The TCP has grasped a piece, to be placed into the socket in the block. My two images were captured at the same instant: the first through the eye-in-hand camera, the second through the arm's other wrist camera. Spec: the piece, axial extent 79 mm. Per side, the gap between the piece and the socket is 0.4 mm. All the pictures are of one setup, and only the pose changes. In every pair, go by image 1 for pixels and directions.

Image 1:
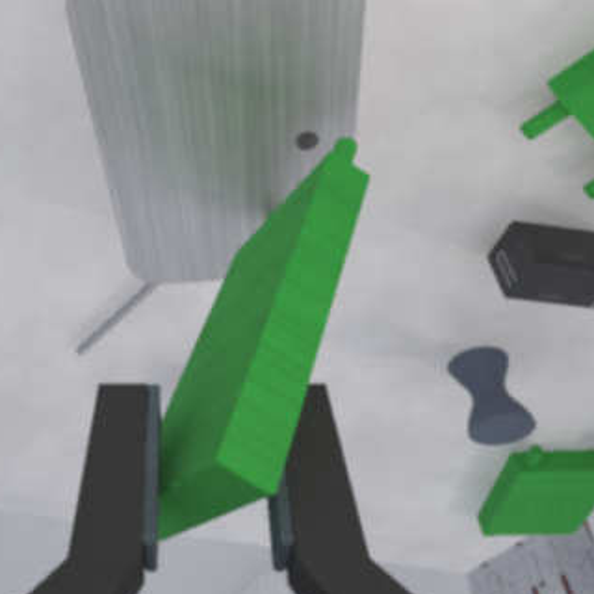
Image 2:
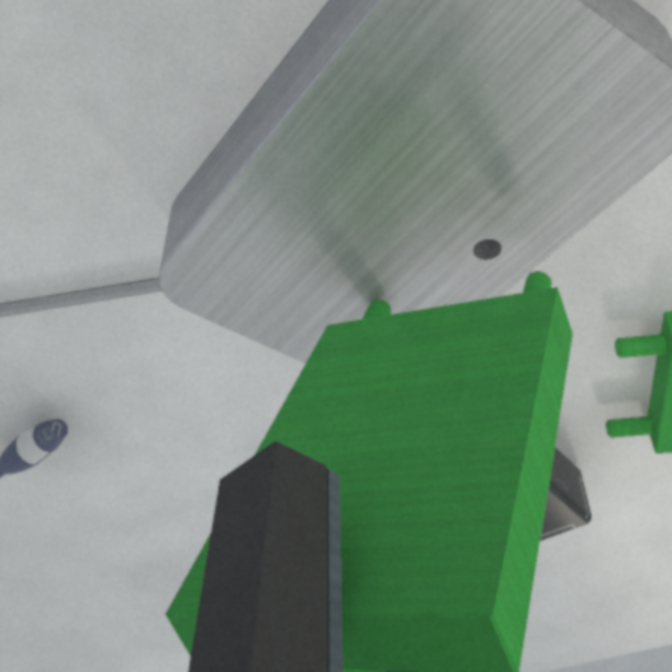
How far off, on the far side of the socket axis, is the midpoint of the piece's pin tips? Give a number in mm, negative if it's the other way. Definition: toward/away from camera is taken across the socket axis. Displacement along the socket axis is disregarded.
-6.3
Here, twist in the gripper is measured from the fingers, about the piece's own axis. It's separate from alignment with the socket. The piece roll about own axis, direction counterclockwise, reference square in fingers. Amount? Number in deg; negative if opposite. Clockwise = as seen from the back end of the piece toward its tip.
-23.5
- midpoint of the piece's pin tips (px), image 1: [309, 183]

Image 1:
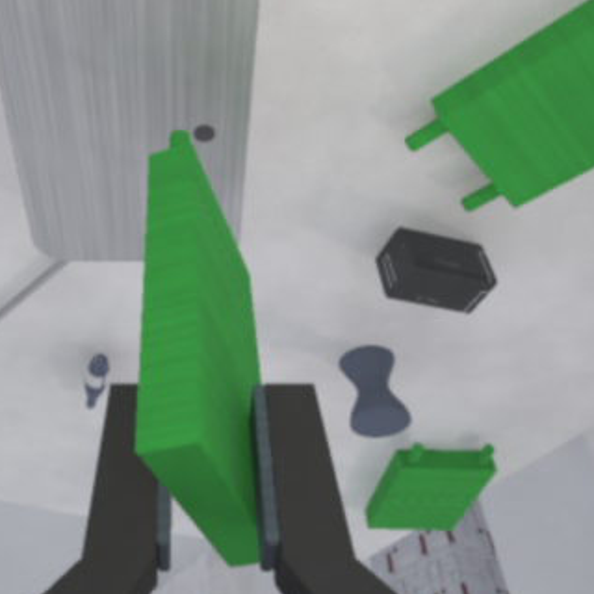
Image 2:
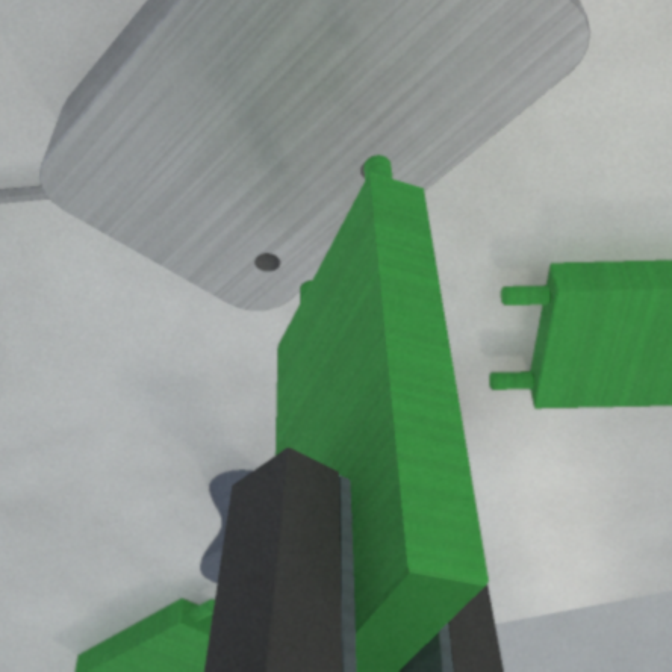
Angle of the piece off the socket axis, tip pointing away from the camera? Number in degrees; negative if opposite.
1.3
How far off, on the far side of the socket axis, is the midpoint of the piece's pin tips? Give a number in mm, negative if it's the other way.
-7.5
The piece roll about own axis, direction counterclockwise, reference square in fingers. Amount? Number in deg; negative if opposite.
19.9
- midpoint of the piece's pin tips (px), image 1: [201, 185]

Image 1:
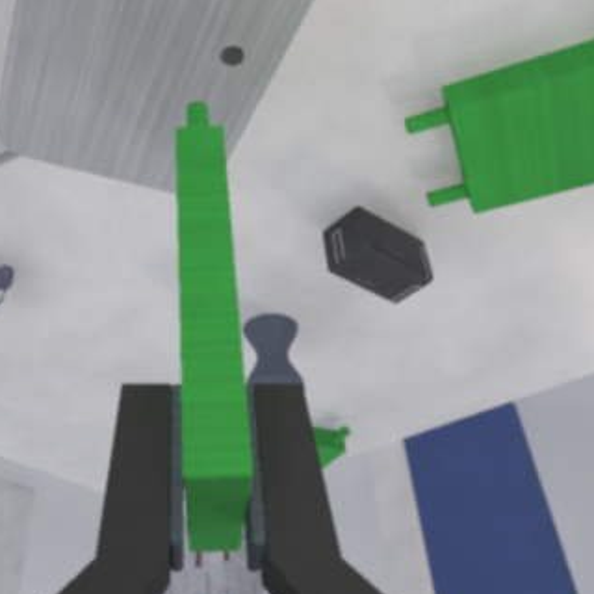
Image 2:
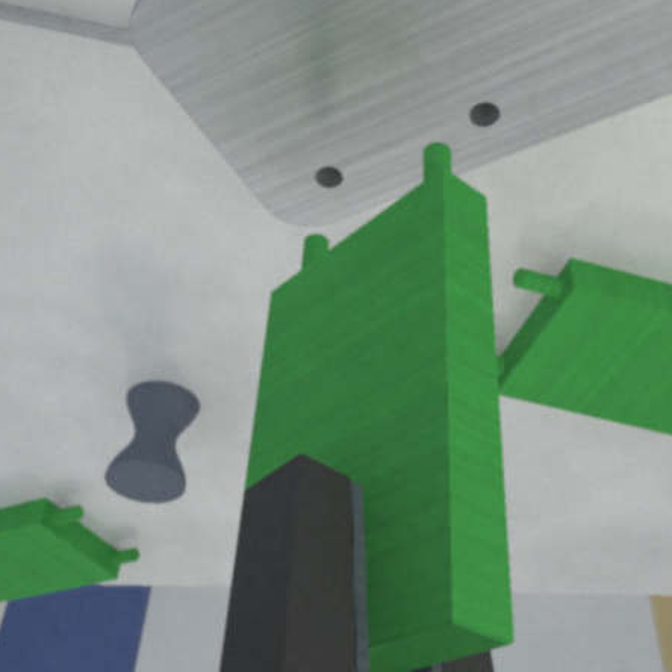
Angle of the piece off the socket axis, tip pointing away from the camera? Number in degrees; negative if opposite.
-3.9
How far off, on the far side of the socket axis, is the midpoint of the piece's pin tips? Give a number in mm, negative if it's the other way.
5.5
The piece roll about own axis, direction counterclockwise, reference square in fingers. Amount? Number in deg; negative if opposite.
1.5
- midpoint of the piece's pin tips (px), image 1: [197, 157]

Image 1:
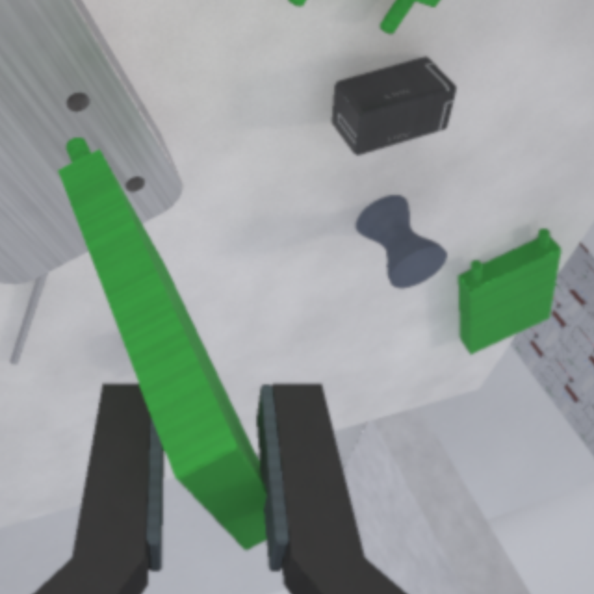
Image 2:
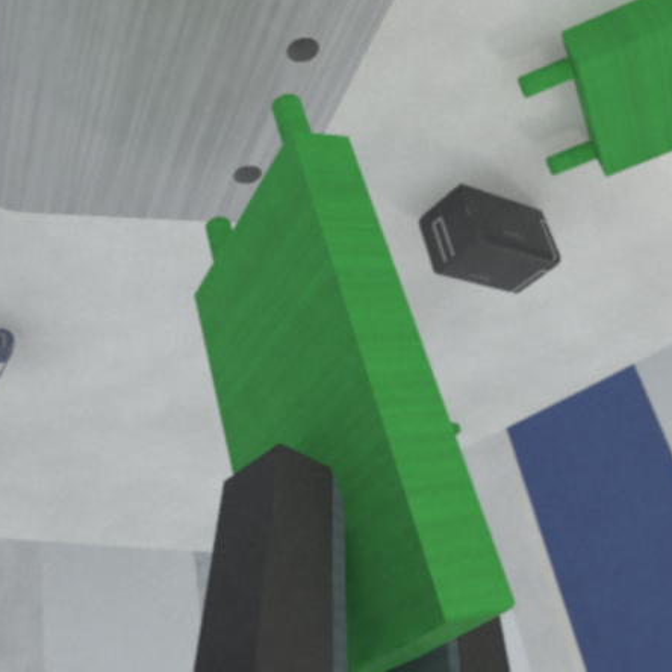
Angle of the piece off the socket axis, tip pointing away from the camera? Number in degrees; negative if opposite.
0.7
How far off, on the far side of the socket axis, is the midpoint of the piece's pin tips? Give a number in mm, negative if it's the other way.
3.4
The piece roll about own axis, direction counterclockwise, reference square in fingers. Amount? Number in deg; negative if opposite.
17.7
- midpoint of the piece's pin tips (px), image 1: [102, 188]

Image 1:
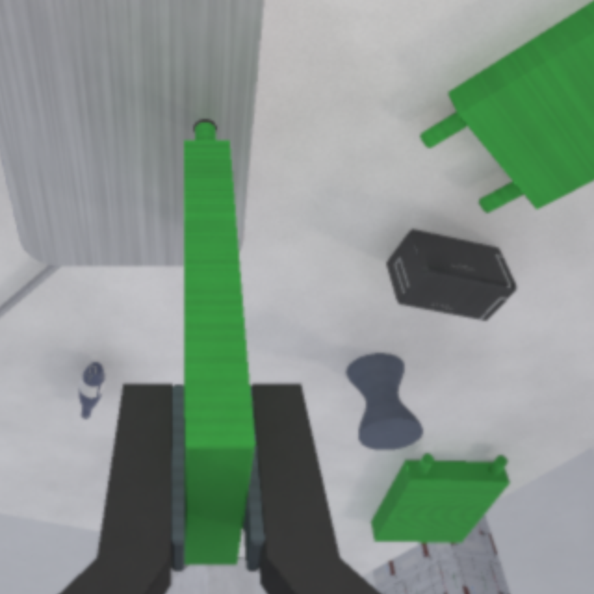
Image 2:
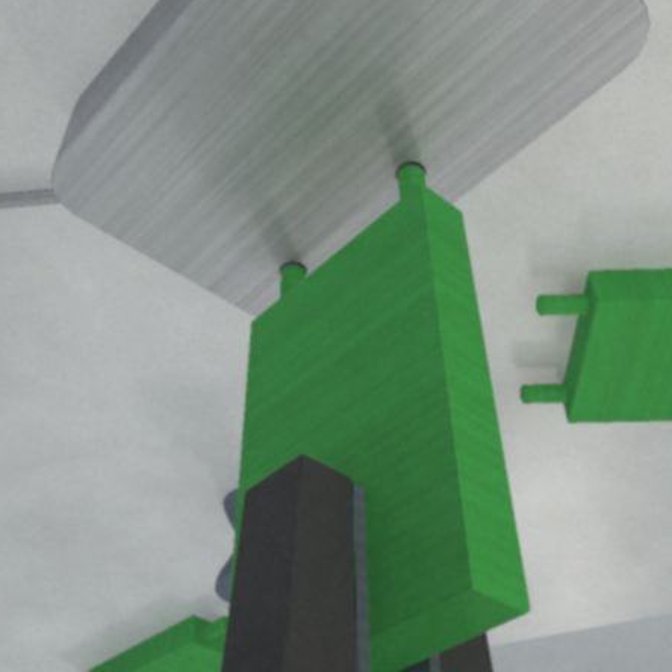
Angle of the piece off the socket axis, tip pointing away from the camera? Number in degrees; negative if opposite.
0.0
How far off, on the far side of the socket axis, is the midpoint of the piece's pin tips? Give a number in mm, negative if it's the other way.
0.0
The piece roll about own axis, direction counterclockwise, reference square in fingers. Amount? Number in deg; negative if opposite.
0.0
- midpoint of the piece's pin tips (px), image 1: [203, 181]

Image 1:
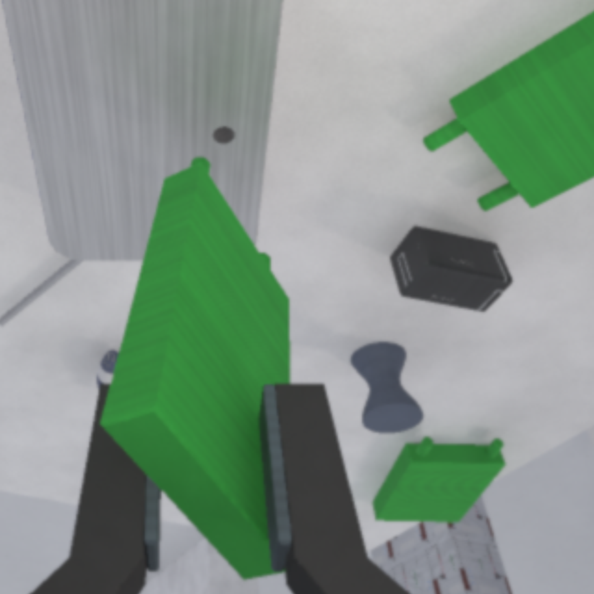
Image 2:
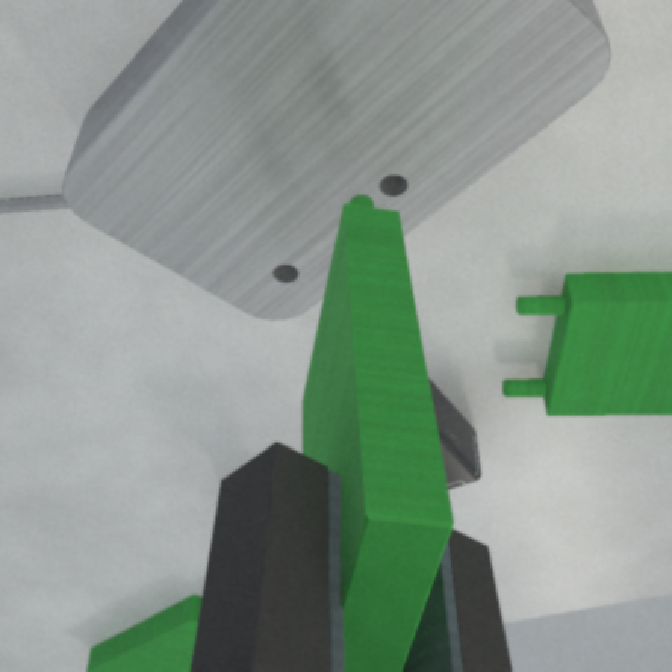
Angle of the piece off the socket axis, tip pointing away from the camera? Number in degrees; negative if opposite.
10.8
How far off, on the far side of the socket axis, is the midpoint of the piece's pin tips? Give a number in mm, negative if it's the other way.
0.7
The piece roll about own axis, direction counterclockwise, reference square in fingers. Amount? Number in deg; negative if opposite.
30.8
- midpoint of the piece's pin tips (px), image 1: [232, 212]
